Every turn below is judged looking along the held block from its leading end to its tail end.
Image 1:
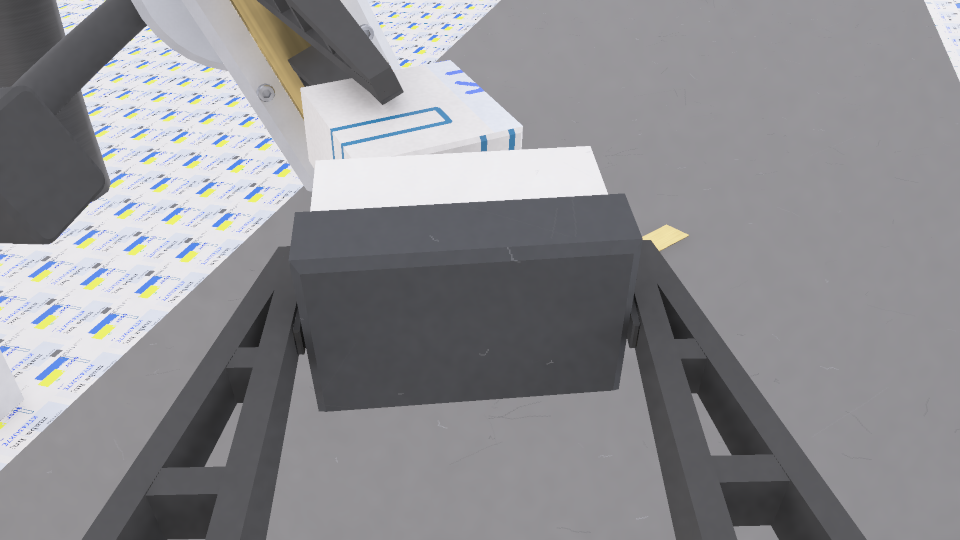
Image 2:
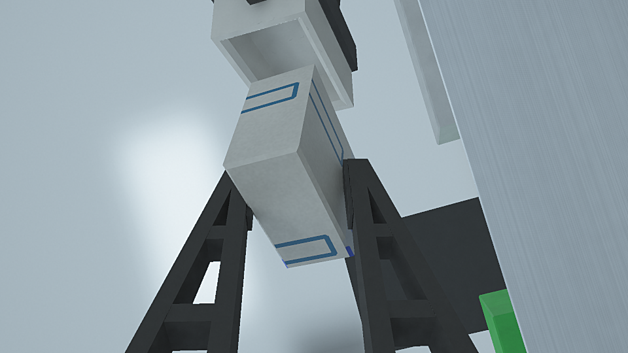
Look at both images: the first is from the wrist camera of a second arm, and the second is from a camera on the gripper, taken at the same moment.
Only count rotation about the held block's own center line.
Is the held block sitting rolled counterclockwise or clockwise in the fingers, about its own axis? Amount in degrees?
22° clockwise
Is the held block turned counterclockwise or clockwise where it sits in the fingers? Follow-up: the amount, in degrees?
22° clockwise
